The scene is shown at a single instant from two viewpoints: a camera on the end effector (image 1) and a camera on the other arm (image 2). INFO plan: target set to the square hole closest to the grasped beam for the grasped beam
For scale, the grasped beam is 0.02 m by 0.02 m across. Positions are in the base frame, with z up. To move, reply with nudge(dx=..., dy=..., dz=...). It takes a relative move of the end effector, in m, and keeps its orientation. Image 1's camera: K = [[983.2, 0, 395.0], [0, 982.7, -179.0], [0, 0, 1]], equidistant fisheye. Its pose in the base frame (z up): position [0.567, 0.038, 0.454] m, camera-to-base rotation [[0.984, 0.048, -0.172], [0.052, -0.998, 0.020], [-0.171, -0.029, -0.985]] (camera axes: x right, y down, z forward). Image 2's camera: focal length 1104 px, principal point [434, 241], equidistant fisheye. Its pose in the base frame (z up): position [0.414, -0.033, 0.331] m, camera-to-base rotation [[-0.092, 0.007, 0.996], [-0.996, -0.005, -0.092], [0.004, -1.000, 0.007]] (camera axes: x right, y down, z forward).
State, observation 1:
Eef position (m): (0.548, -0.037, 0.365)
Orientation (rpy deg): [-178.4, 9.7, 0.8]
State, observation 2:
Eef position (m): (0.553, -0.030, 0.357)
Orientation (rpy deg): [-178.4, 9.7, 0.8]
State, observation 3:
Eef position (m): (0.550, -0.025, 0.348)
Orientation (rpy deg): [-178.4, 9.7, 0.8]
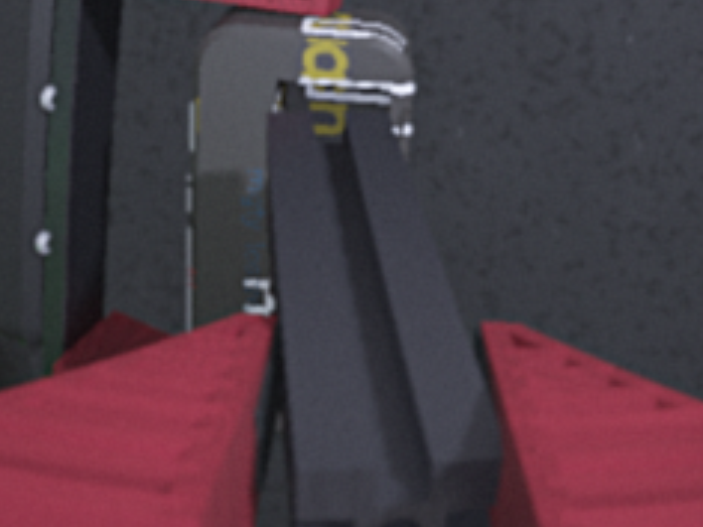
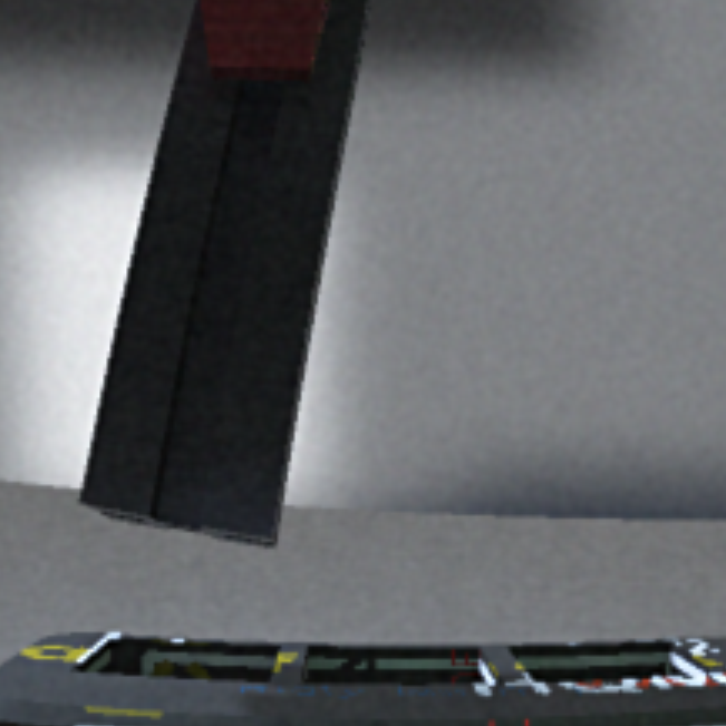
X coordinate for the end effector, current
0.550 m
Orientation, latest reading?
[-178.4, 9.7, 0.8]
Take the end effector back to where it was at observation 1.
nudge(dx=-0.002, dy=-0.012, dz=0.017)
